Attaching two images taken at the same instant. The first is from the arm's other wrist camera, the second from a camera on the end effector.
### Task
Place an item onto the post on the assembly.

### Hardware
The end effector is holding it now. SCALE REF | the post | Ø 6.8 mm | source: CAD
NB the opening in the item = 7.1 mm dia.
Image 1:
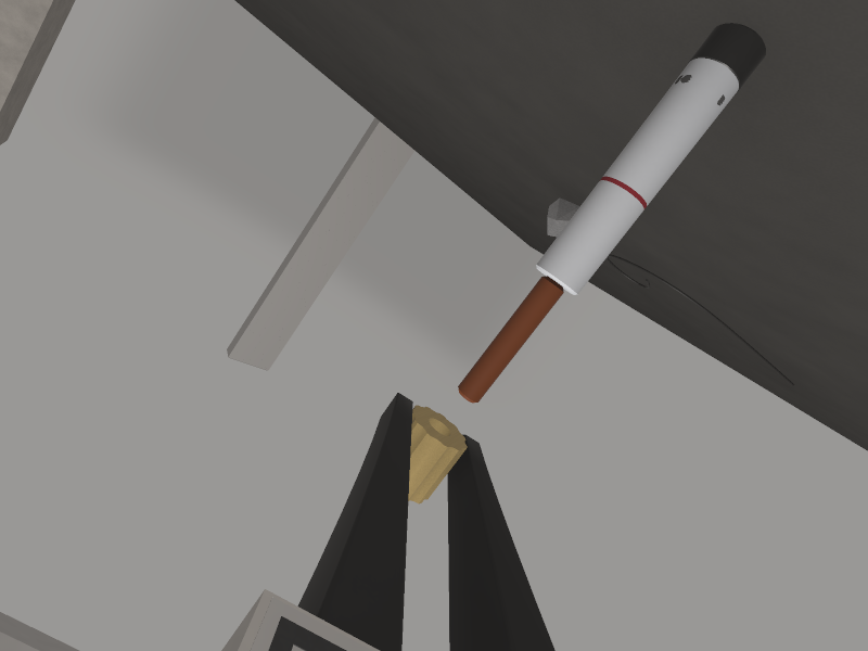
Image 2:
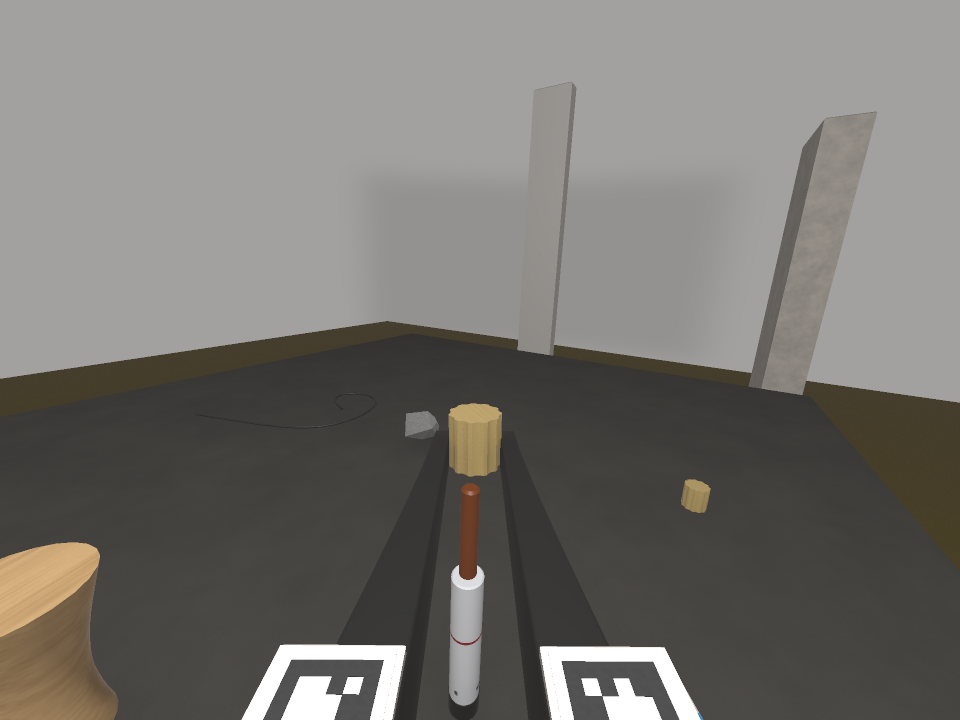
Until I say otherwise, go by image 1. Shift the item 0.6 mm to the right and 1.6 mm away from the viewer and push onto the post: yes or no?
Yes. It's already straight, so go ahead.
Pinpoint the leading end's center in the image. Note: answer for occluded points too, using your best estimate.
(439, 427)
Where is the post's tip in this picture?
(466, 396)
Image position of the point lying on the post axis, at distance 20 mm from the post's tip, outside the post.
(422, 453)
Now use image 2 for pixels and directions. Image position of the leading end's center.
(474, 462)
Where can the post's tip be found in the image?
(470, 487)
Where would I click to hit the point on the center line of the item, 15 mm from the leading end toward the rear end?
(475, 421)
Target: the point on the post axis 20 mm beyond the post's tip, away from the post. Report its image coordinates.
(472, 435)
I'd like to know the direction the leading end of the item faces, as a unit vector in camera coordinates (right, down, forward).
[-0.01, 0.97, 0.23]
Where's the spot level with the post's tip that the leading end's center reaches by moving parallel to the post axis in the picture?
(473, 489)
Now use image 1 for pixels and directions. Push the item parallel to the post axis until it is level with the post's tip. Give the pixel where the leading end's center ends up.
(463, 396)
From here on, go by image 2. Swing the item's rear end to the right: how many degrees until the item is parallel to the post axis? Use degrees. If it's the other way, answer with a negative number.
1
